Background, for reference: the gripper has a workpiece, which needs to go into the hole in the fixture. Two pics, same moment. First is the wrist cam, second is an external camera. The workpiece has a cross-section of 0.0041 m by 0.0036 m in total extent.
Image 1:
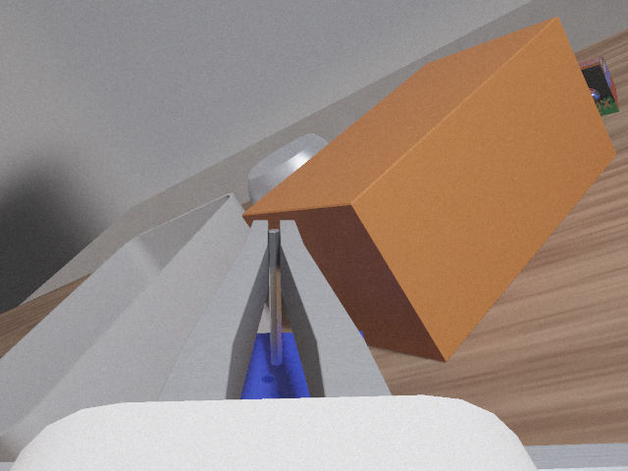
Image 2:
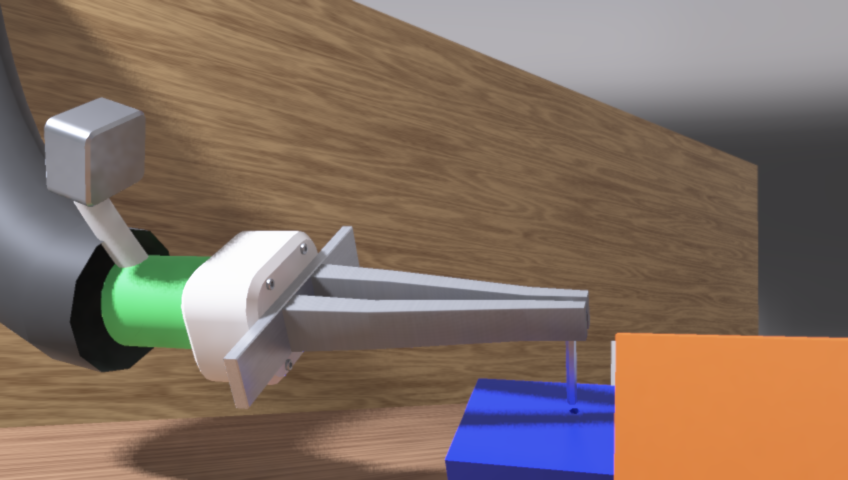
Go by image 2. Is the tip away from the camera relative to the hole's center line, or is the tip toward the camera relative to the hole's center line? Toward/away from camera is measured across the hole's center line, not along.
Toward
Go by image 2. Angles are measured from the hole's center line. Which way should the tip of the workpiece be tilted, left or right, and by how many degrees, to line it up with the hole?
Right, 3 degrees
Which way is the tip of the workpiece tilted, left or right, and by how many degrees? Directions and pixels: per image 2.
Left, 3 degrees
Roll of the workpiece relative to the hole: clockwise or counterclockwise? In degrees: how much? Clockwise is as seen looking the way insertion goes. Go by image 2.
Counterclockwise, 12 deg
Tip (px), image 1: (276, 363)
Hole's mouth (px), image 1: (267, 379)
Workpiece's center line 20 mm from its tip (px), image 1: (275, 310)
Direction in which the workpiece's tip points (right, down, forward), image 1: [0.00, 0.96, 0.29]
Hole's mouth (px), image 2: (574, 410)
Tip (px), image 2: (572, 402)
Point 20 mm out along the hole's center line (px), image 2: (571, 371)
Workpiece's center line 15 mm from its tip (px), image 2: (571, 372)
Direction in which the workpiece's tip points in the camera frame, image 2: [0.09, 0.91, 0.41]
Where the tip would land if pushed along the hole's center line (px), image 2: (572, 415)
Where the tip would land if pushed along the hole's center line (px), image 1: (276, 379)
